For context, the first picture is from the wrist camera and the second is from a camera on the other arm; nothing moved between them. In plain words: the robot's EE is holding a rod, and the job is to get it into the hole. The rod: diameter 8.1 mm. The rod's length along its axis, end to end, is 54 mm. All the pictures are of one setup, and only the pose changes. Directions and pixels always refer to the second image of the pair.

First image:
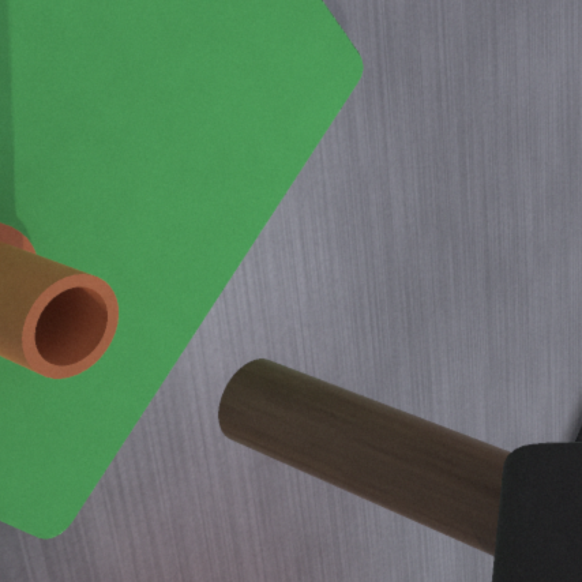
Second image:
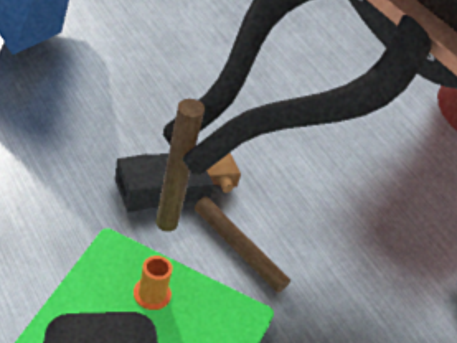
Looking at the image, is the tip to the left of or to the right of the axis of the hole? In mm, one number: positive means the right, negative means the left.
0
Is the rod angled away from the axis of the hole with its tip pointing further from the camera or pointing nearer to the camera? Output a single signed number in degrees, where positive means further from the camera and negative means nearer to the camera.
0
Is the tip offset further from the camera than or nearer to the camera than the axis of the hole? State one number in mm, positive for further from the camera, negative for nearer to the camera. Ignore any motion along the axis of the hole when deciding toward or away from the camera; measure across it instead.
0
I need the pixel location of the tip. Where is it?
(167, 223)

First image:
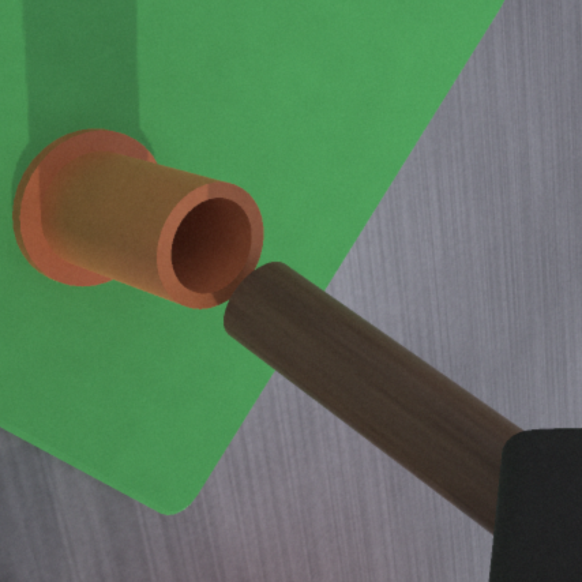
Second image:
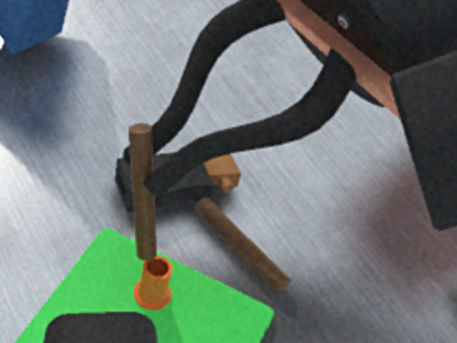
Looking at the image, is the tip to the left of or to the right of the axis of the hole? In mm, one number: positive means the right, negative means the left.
-5
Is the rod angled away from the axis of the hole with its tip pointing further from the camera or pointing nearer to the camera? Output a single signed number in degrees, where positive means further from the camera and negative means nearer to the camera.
-15
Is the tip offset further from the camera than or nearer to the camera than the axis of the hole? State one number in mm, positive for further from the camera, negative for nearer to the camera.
3
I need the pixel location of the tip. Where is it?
(146, 254)

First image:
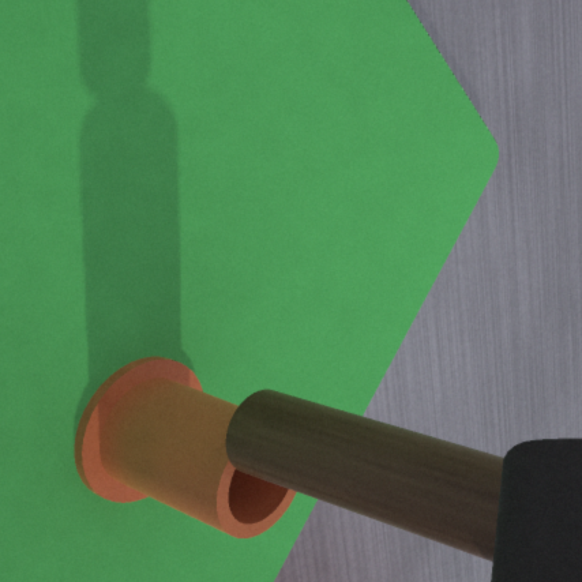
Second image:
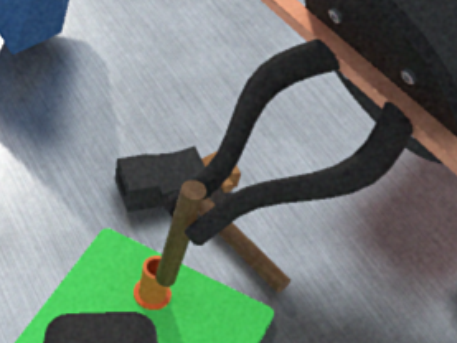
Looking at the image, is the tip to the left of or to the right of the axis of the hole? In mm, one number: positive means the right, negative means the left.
4
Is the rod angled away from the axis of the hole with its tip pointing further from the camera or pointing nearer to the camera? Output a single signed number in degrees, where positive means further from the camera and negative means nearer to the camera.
3
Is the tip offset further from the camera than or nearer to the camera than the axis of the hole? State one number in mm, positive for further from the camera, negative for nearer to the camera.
-5
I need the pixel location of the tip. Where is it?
(165, 278)
